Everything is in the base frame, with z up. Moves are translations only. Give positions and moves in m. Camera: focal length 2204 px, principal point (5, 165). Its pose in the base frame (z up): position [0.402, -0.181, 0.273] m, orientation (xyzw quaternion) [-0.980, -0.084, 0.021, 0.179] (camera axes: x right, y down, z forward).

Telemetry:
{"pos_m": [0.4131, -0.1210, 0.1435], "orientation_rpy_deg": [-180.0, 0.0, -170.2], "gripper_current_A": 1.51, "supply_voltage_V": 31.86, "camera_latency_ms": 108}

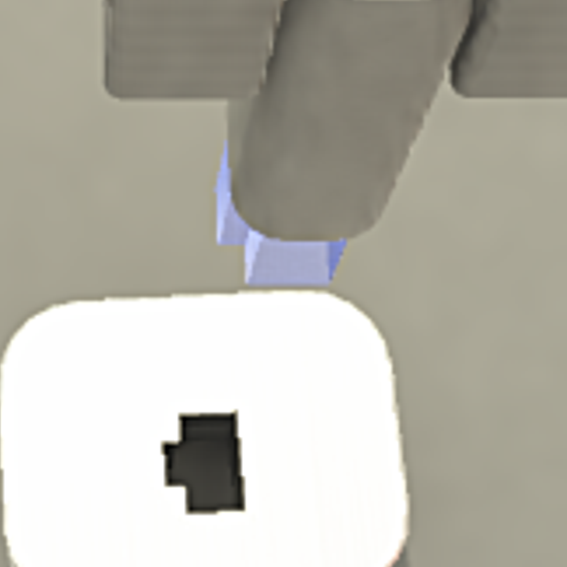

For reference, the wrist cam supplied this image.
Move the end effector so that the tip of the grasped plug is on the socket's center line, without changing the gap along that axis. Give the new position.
[0.4139, -0.1209, 0.1435]
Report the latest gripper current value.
1.51 A
